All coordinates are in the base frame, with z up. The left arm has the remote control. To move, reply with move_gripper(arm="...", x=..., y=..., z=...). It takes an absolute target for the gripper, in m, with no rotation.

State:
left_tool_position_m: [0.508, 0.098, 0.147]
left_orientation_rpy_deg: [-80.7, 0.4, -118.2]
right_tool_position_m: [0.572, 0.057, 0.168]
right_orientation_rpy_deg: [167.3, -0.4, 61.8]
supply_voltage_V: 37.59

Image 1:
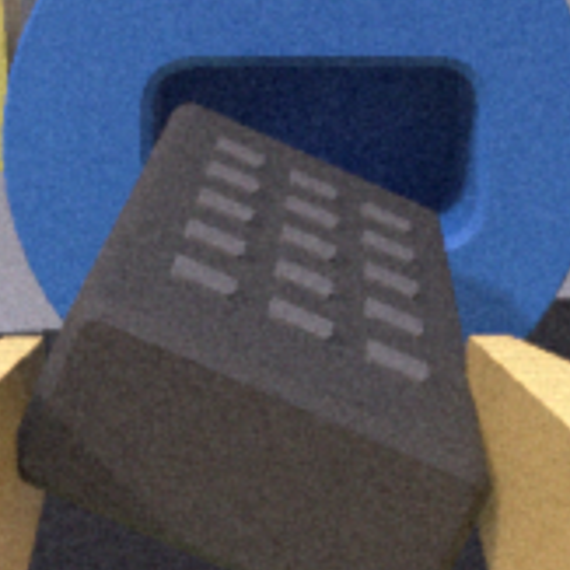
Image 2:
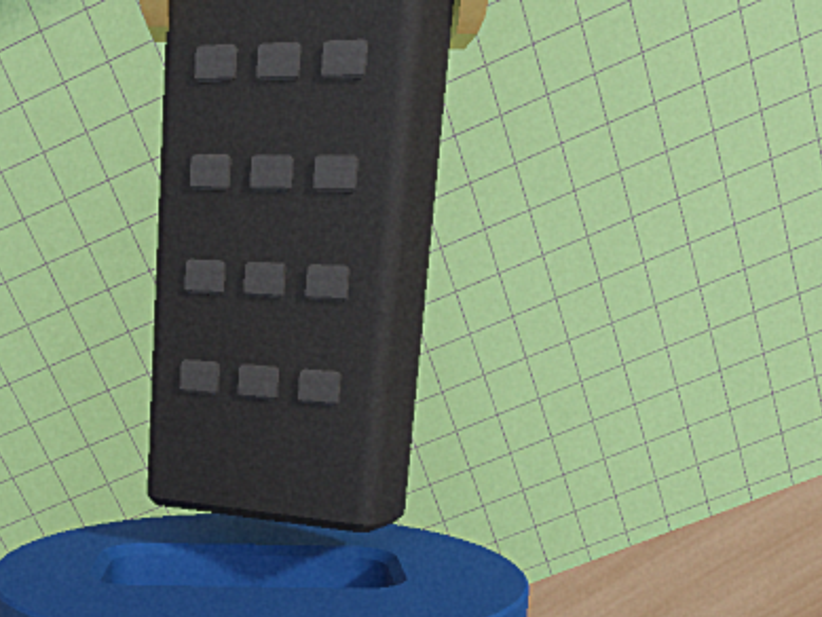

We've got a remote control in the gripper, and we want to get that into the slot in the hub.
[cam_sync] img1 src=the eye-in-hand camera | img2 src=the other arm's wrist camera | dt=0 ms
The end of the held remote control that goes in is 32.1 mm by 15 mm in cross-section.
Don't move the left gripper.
move_gripper(arm="left", x=0.508, y=0.098, z=0.147)
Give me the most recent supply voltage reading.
37.59 V
